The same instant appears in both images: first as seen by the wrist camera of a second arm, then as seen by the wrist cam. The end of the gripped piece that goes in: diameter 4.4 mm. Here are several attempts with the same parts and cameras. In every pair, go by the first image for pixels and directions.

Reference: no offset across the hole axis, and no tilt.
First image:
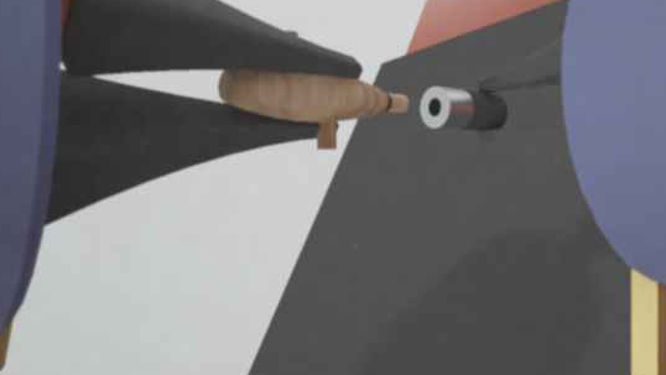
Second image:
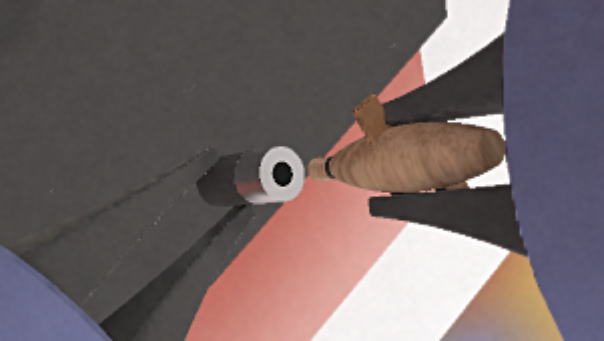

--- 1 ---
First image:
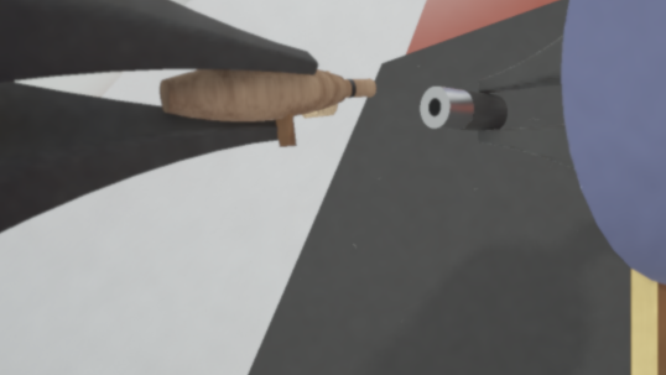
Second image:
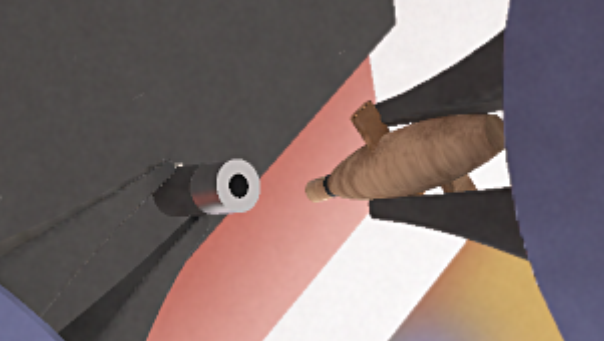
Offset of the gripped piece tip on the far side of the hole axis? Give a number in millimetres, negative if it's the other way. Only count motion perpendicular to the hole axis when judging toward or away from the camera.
1
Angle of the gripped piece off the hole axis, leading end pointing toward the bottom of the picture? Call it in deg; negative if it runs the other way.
-8
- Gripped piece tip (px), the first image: (370, 87)
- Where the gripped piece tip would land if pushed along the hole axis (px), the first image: (433, 95)
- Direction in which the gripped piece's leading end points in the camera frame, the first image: [0.72, -0.12, 0.69]

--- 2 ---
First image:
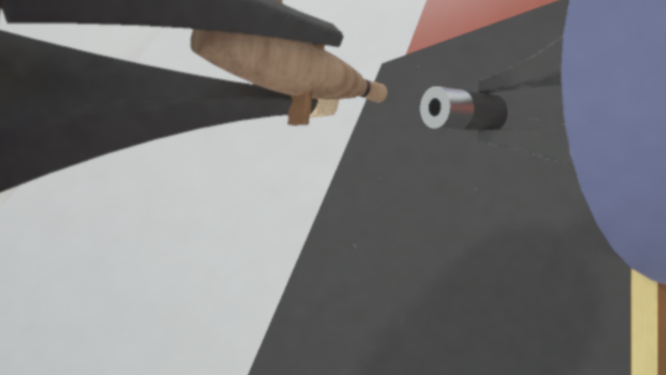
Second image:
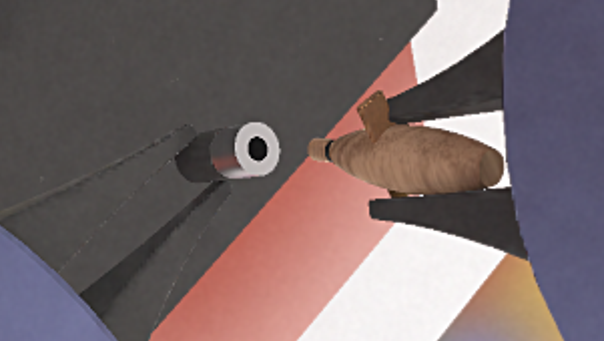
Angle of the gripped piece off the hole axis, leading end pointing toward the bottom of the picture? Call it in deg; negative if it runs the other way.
8
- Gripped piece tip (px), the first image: (380, 93)
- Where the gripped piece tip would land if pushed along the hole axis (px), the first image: (435, 99)
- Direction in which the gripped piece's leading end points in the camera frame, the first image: [0.58, 0.13, 0.80]

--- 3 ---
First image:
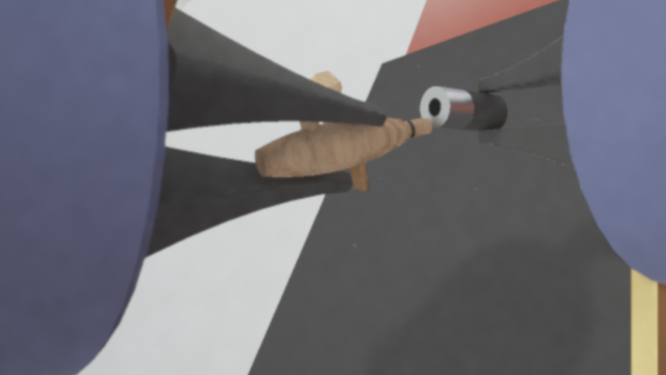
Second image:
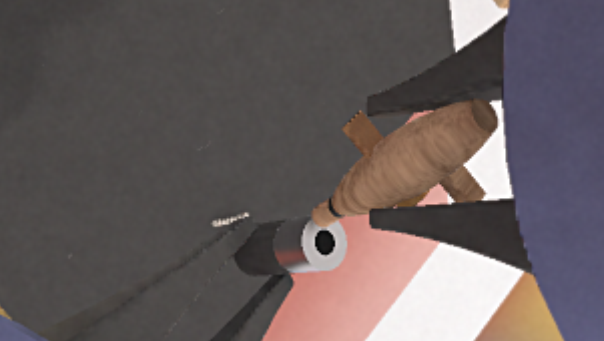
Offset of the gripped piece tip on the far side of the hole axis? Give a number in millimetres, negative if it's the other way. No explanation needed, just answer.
1
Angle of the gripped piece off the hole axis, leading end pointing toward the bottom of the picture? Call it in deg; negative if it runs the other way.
-14
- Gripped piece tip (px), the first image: (427, 125)
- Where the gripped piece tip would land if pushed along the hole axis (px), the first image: (430, 125)
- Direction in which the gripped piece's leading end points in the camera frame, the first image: [0.75, -0.22, 0.62]
